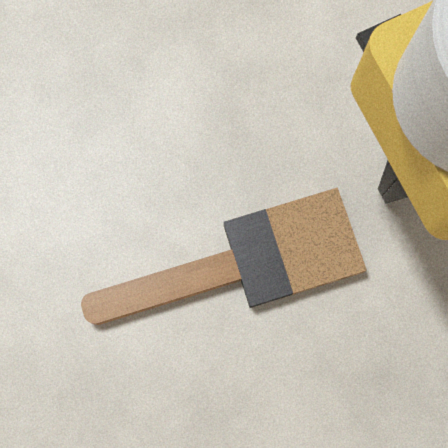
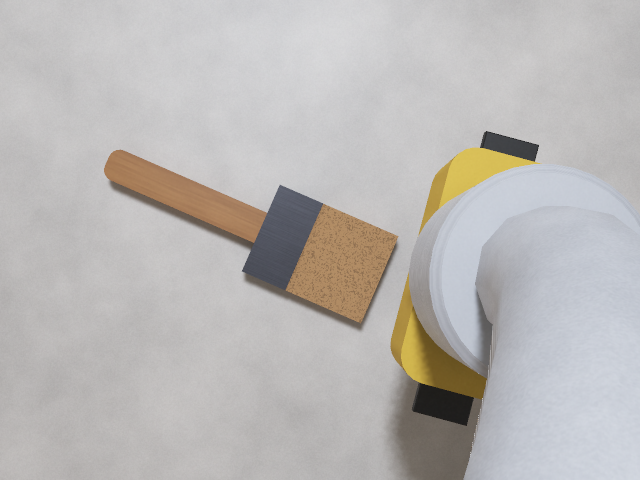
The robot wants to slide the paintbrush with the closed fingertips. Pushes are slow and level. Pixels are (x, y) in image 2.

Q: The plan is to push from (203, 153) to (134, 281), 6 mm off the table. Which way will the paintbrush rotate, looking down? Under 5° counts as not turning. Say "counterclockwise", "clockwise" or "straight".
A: counterclockwise
